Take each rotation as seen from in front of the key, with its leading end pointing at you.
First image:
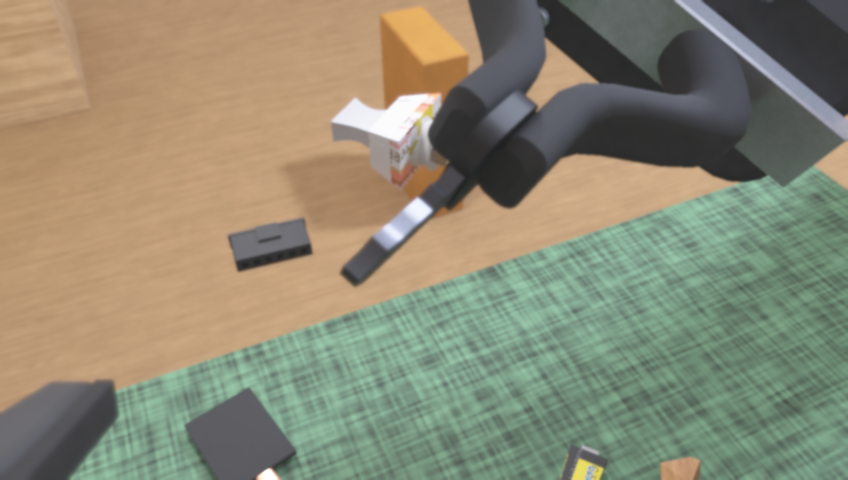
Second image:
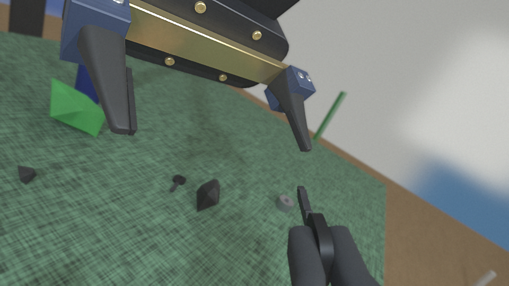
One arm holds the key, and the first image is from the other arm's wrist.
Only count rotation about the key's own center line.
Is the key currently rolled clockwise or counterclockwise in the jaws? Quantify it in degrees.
0.6° counterclockwise
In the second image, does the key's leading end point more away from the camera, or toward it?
away
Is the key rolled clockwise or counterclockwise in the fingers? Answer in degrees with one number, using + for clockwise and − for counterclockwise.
-0.6
